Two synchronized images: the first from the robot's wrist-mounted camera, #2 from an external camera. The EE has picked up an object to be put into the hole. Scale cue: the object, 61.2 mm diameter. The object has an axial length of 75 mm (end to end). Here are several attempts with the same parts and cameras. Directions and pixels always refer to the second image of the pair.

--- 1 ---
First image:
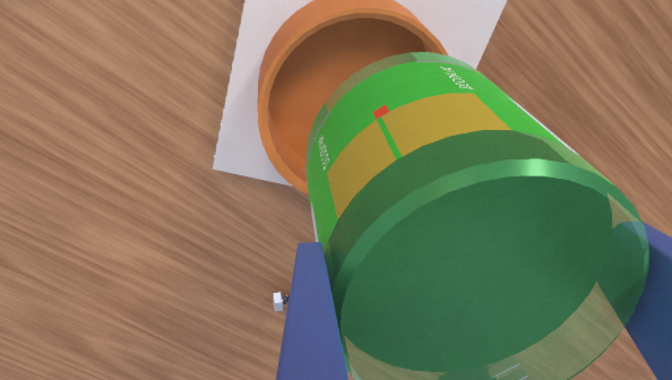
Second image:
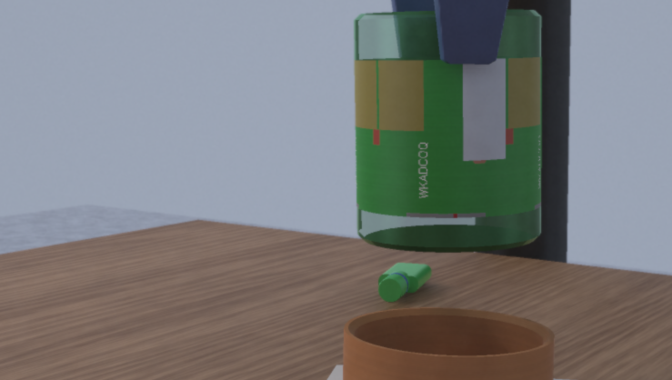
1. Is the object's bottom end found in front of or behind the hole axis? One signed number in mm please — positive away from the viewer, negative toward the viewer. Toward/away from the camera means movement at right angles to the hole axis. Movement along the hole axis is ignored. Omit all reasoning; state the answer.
10.1
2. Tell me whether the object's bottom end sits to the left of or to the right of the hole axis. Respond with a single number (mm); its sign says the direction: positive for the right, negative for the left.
-0.9
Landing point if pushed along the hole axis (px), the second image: [445, 323]
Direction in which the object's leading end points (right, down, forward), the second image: [0.02, 0.99, 0.11]
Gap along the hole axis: 29.2 mm

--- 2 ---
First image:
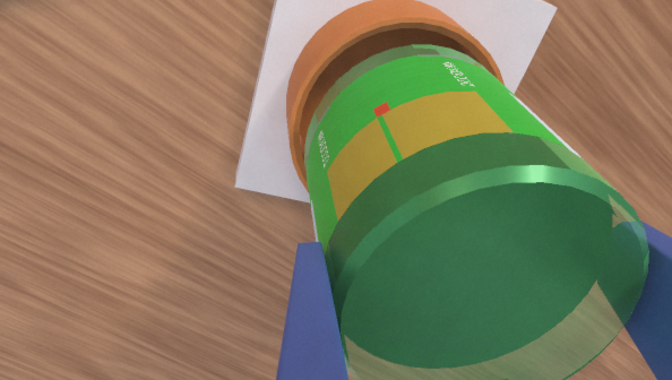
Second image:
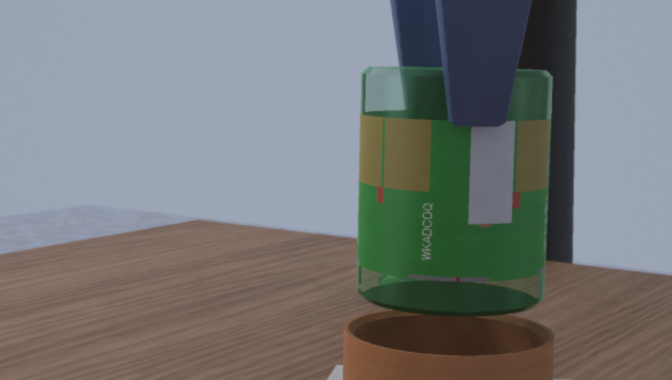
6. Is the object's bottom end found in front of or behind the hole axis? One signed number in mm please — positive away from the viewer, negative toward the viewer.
0.0
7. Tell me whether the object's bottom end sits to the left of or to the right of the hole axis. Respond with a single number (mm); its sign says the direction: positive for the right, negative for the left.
0.0
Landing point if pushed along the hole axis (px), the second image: [448, 330]
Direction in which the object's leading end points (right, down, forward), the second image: [-0.02, 0.99, 0.11]
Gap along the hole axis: 11.0 mm
